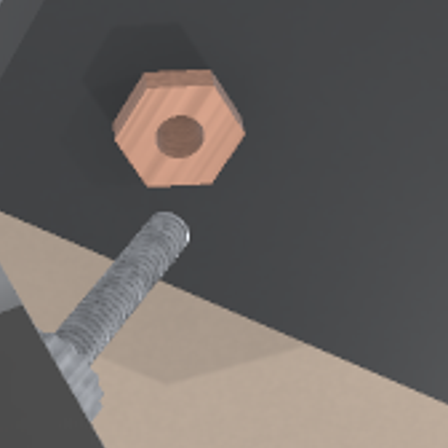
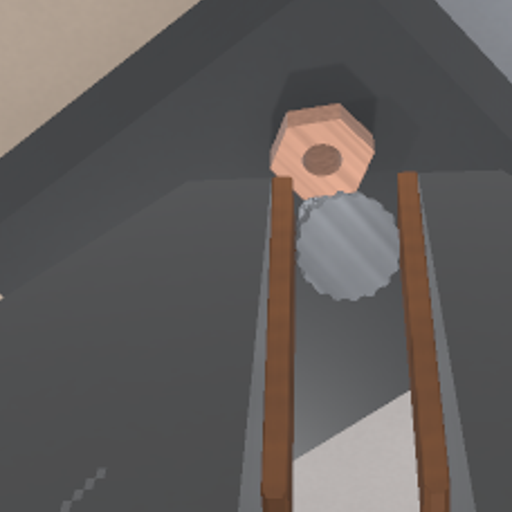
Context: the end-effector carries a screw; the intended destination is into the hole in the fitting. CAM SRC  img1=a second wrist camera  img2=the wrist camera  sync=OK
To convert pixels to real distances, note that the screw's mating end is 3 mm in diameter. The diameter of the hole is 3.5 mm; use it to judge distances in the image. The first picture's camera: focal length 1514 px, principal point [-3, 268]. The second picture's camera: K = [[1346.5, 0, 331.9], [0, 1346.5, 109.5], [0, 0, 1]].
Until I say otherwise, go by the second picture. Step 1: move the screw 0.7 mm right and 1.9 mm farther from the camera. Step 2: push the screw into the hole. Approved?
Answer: Not yet. Tilt the screw's back end 7° left and 31° farther from the camera, pivoting on its leading end. Then make that move, and guide it straight in.
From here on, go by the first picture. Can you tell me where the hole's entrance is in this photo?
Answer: [179, 137]
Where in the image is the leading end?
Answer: [170, 229]
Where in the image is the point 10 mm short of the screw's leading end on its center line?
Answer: [97, 318]
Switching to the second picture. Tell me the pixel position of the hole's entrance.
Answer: [322, 160]
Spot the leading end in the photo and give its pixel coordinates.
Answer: [316, 214]
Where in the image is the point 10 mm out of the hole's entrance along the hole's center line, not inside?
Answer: [325, 233]
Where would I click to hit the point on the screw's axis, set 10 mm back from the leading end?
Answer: [333, 231]
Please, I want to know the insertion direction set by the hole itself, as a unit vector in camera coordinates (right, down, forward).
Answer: [-0.03, -0.56, 0.83]
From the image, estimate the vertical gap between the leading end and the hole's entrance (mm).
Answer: 9.8
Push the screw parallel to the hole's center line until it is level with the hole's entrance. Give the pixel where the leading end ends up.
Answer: [313, 143]
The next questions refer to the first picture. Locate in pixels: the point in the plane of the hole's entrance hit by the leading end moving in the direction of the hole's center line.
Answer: [158, 154]
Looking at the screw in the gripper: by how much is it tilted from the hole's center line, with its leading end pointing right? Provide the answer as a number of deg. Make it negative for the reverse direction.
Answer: 32
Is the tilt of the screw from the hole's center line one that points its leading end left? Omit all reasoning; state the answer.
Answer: No
